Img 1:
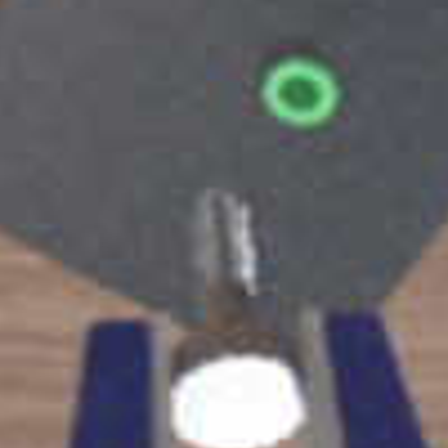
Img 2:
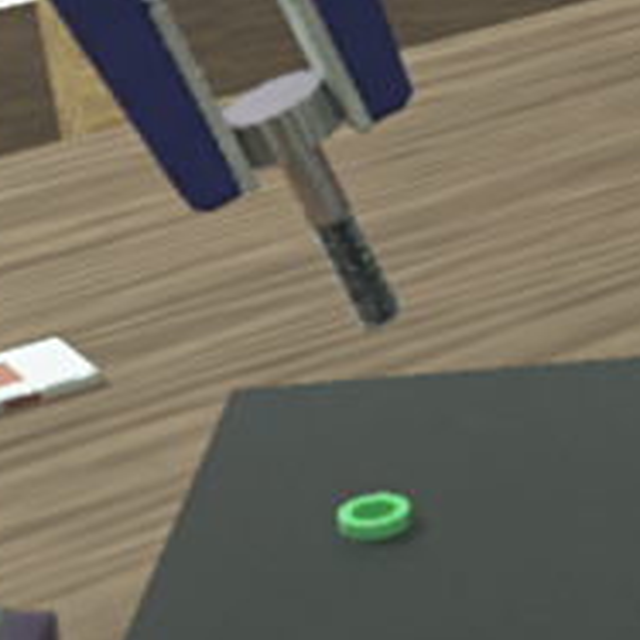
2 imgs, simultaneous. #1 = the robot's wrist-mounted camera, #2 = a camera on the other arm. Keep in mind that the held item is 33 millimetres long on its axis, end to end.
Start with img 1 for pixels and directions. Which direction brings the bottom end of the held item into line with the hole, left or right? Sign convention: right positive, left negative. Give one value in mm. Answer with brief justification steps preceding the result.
Leading end at (218, 207), hole at (299, 94)
Gap along the axis ≈ 25.6 mm
Pushed straight in, it lands at (262, 94)
Its miss has a component of 35.1 px left
Scale that way ≈ 7.37 px/mm
Offset = 35.1 / 7.37 = 4.8 mm
Final answer: 4.8
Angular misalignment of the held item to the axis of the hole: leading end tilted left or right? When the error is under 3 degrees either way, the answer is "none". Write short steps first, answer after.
Leading end at (218, 207)
30 mm back along its center line: (235, 388)
If it were straight, that would be at (150, 375)
The difference has a component of 84.3 px right
At about 9.52 px/mm, that's 84.3 / 9.52 = 8.9 mm
Its tail end leans asin(8.9 / 30) = 17° that way, so its leading end points left
Final answer: Left
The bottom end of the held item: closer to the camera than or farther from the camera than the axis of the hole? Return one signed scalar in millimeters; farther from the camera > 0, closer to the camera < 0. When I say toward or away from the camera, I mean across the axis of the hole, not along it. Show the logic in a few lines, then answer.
Img 1: leading end at (218, 207), hole at (299, 94)
Img 2: leading end at (382, 318), hole at (373, 510)
Let g be the gap along the axis, d the offset away from img 1's camera, and s the offset to the right in img 1
s ≈ -4.8 mm
In img 1 it looks 16.2 mm out along the axis: 0.57 g + 0.82 d + 0.02 s = 16.2
In img 2 it looks 24.1 mm out along the axis: 0.91 g + 0.41 d + 0.01 s = 24.1
Solving: g = 25.6 mm, d = 2.1 mm
Final answer: 2.1
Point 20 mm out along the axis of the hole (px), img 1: (269, 181)
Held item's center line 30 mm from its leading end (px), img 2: (279, 116)
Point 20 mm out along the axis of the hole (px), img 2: (352, 370)
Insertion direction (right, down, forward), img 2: [0.10, 0.91, 0.40]
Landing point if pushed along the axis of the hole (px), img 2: (408, 498)
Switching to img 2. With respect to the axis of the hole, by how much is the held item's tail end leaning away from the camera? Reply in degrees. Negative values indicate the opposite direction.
-2
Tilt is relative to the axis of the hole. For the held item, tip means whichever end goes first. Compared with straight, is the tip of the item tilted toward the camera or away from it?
The tip is tilted 2° away from the camera.
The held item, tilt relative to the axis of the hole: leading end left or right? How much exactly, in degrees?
Right, 17 degrees
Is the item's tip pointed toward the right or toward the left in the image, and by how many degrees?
Toward the right, 17°
